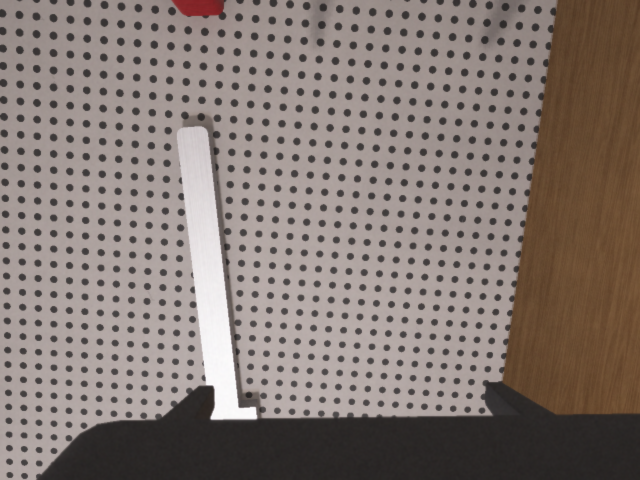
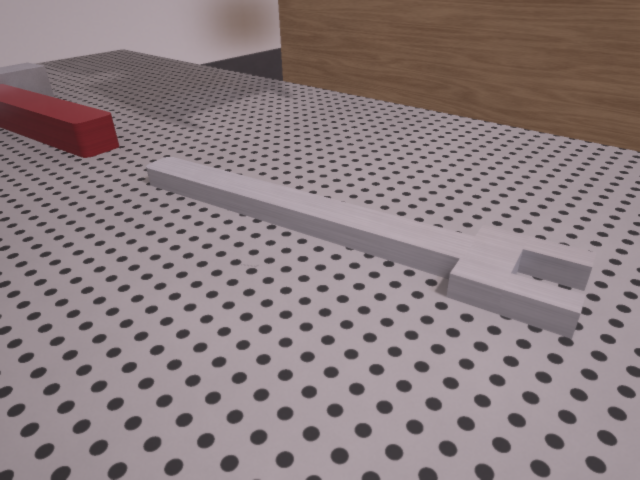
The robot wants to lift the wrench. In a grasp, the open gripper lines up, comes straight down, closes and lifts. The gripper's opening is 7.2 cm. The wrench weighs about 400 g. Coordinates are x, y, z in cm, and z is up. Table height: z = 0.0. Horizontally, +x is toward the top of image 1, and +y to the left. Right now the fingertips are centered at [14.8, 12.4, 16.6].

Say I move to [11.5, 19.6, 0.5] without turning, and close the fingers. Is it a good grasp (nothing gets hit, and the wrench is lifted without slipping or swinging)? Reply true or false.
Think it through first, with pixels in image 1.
Open fingertips: [160, 320] and [272, 319]
Their height above the table: 0.5 cm
Way in: clear.
The fingers overlap it by 0.6 cm from their tips.
Width at the pads: 1.8 cm
Once gripped, the pads press on it head-on.
Weight: about 400 g
Center of mass: [216, 321], 0.1 cm horizontally from the middle of where it's gripped
The pads can hold that.
Answer: true

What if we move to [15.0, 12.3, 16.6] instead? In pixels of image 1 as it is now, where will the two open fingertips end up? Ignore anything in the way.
[221, 387] and [492, 384]

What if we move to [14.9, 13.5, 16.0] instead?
[181, 382] and [439, 379]

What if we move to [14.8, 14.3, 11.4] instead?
[196, 329] and [382, 327]

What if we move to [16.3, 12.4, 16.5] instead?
[214, 338] and [486, 335]

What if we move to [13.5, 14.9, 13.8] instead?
[161, 389] and [376, 386]

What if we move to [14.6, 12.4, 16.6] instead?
[215, 403] and [484, 400]

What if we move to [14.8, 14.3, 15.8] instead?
[154, 381] and [407, 378]
